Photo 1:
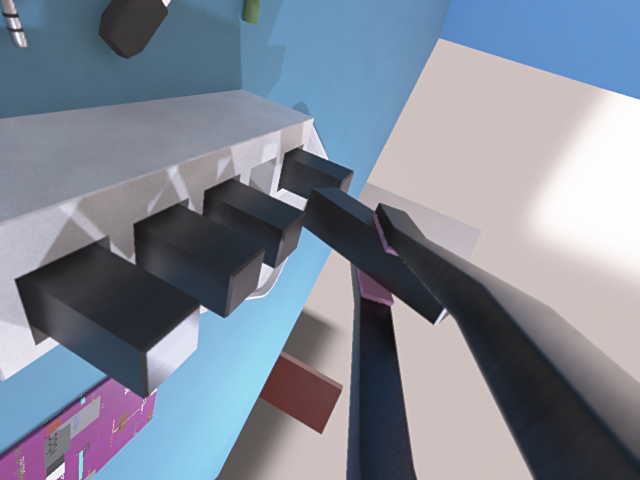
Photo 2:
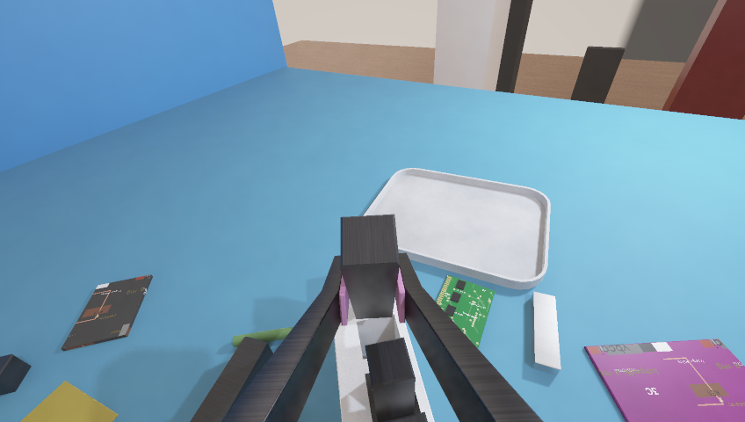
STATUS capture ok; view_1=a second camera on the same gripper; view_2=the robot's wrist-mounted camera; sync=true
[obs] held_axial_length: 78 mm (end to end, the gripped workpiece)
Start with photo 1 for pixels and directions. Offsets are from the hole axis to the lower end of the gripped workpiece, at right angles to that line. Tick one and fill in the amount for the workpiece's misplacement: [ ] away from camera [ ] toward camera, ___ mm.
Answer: Away from camera, 3 mm
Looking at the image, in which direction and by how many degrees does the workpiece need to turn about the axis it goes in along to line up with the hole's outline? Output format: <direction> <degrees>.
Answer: counterclockwise 9
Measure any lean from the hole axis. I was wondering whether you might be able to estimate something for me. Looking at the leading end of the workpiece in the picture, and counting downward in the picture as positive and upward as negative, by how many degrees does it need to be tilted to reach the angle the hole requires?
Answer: +9°
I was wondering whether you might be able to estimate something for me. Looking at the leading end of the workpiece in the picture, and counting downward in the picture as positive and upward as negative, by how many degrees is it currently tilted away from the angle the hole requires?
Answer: -9°
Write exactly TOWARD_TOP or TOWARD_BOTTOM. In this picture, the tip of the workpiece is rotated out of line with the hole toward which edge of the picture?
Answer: TOWARD_TOP
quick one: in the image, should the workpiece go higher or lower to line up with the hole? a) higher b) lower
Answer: b
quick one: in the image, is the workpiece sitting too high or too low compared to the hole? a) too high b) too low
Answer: a
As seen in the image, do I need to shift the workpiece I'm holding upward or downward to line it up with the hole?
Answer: downward
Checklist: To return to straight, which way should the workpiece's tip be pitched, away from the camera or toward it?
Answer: The tip should be pitched 19° toward the camera.
